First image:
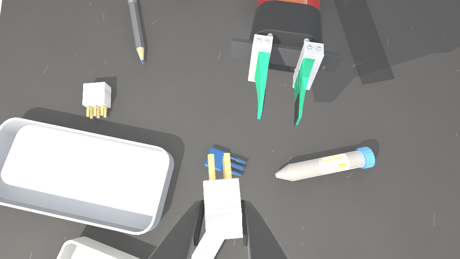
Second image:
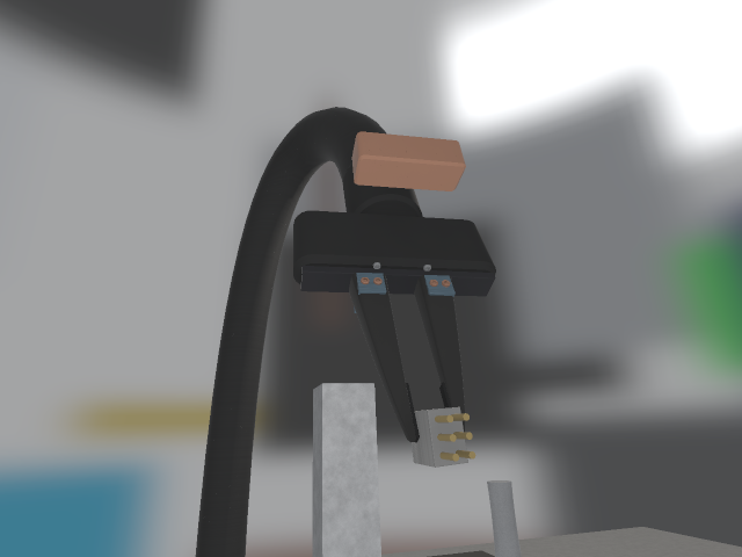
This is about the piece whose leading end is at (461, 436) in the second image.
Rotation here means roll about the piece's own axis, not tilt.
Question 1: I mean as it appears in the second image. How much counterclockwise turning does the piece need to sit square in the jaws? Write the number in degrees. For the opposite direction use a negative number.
-4
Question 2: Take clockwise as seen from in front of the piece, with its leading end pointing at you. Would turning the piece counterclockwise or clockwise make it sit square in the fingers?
Clockwise
